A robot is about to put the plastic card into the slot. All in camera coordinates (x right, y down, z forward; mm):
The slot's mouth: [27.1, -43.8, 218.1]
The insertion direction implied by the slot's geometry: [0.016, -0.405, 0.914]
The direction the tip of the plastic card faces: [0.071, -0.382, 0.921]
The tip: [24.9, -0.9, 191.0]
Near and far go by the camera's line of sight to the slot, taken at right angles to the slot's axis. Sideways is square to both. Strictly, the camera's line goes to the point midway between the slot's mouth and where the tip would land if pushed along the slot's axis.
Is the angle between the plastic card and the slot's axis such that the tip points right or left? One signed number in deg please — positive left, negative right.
-2
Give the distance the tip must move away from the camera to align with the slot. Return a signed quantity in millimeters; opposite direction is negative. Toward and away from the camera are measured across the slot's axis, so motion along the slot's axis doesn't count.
-26.0
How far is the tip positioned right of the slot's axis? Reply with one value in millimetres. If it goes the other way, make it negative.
-11.2
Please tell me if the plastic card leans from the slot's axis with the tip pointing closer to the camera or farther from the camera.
farther
